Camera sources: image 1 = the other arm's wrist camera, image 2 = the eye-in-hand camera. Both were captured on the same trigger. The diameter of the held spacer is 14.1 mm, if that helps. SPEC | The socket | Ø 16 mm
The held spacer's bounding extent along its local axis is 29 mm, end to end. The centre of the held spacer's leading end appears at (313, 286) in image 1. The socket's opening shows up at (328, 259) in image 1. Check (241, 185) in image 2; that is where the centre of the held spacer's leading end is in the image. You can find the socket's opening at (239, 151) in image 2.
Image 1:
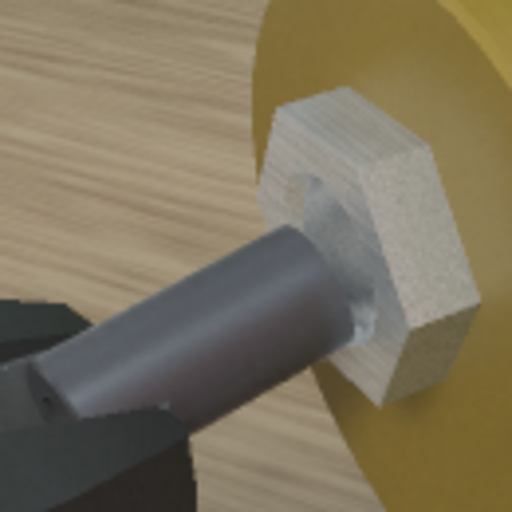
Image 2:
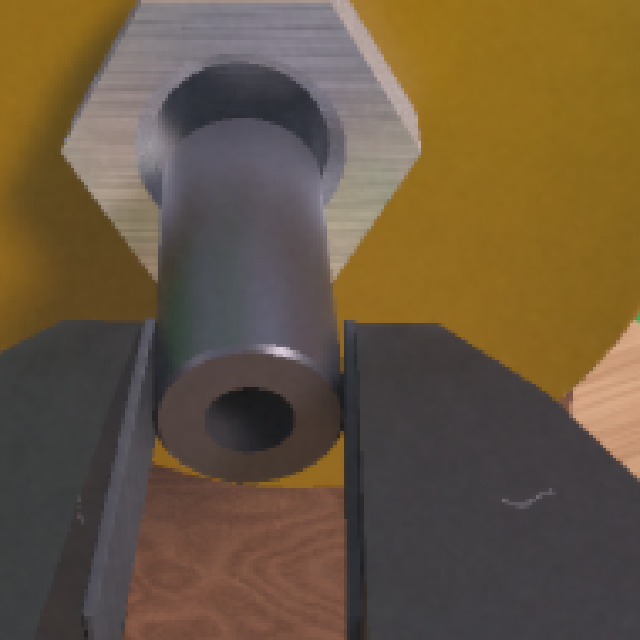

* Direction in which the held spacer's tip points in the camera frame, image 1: [0.77, -0.49, 0.41]
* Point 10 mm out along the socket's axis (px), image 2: (232, 204)
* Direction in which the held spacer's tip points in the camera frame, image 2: [-0.08, -0.60, 0.80]
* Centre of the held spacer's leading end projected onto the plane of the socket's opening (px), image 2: (242, 174)
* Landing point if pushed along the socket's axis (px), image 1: (331, 279)
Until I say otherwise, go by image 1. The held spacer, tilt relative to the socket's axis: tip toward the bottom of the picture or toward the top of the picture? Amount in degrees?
9° up
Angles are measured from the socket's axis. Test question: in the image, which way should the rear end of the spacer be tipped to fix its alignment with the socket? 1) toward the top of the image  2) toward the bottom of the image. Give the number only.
1
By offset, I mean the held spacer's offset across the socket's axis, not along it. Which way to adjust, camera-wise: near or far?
Near.
